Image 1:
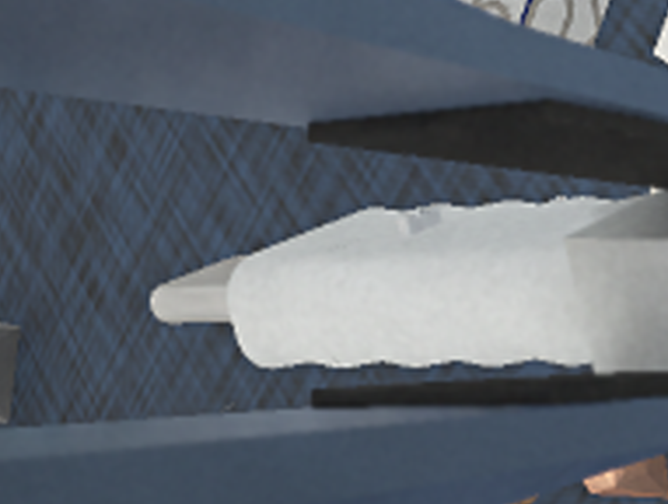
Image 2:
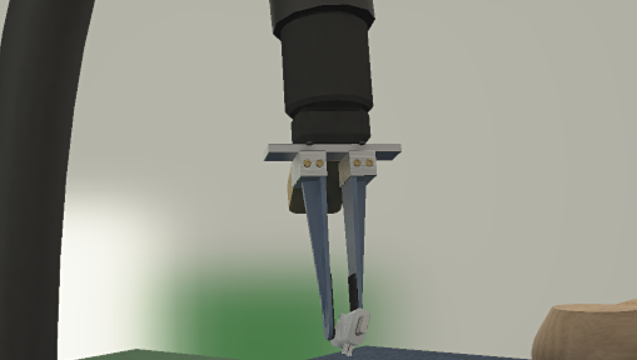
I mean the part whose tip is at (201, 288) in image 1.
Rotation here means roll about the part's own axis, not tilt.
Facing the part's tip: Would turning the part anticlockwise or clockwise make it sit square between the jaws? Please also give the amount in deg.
Anticlockwise, 20 degrees
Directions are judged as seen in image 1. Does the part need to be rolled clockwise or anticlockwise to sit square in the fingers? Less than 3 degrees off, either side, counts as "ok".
Clockwise
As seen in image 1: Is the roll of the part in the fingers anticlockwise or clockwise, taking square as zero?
Anticlockwise
